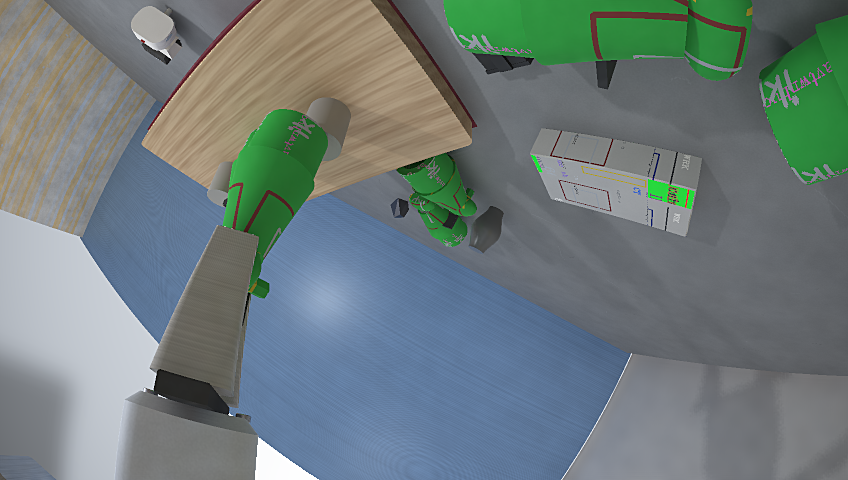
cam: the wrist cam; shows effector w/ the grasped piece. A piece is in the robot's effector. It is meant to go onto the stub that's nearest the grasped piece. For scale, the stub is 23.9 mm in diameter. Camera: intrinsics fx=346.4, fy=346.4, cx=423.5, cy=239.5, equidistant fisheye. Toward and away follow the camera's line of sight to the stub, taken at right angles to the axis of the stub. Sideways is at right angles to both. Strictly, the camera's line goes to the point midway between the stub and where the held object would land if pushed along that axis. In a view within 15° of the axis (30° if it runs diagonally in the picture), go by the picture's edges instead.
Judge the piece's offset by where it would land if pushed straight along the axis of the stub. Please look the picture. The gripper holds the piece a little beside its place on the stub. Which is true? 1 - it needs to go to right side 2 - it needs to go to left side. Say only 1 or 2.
1
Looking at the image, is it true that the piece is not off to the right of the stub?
Yes
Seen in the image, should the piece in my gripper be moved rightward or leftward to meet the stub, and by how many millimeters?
Rightward, 13 mm
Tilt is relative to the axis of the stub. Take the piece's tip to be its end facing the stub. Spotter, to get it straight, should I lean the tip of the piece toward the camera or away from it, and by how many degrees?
Away from the camera, 4°
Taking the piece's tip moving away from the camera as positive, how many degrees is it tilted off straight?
-4°
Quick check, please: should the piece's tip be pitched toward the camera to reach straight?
No
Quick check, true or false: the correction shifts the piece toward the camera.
False
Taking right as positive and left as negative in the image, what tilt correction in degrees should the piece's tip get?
-5°
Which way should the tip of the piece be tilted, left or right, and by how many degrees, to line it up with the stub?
Left, 5 degrees
